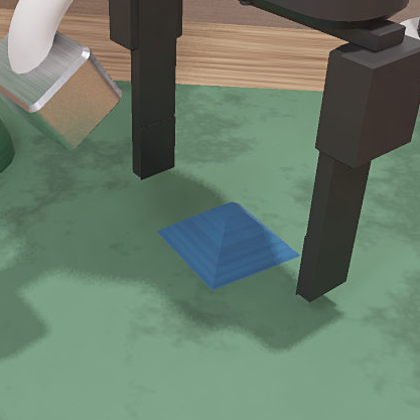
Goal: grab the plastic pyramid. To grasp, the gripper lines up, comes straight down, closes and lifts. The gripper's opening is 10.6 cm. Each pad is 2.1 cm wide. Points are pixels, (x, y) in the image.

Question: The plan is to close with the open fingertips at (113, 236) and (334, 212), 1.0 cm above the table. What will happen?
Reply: It slips out of the fingers as they lift.
